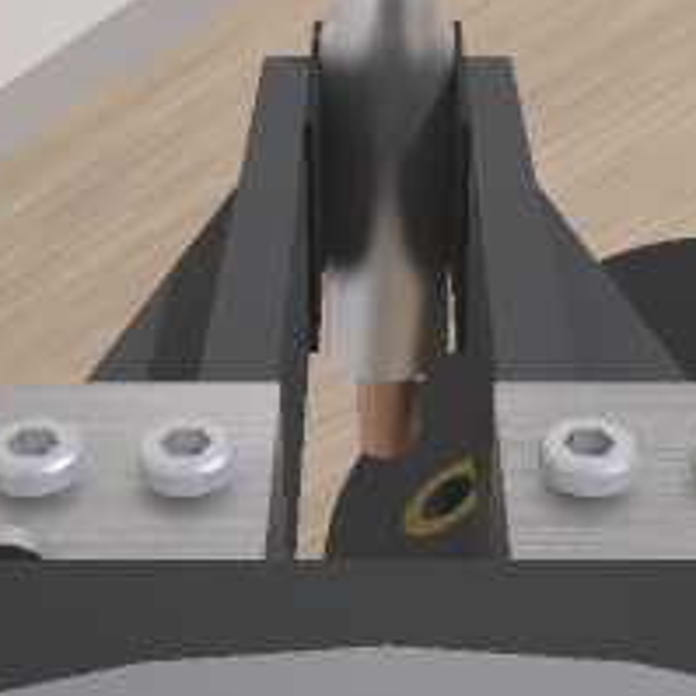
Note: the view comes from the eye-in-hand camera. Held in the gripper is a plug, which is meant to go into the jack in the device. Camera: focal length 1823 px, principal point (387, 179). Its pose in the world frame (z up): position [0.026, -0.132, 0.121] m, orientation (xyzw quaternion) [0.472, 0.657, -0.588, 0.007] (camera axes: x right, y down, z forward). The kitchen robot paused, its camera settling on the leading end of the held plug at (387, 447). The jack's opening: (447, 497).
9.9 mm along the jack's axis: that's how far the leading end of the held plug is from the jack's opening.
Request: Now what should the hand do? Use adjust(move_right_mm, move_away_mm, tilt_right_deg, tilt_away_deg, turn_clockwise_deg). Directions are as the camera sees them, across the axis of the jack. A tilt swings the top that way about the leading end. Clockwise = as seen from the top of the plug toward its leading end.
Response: adjust(1.6, 3.9, -31, 17, 0)
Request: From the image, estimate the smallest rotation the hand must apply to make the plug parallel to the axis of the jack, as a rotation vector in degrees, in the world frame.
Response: [29, 19, 0]
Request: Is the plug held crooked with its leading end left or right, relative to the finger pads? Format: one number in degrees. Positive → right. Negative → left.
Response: 0
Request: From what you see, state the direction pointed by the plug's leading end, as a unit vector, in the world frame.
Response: [0.31, -0.47, -0.82]
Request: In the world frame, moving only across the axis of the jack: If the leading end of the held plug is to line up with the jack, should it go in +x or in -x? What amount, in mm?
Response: 3.3 mm -x
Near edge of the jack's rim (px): (456, 508)
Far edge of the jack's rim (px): (438, 486)
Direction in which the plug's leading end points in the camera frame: [0.00, 0.89, 0.45]
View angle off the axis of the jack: 63°
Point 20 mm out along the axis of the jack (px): (328, 345)
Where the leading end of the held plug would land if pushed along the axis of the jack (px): (446, 522)
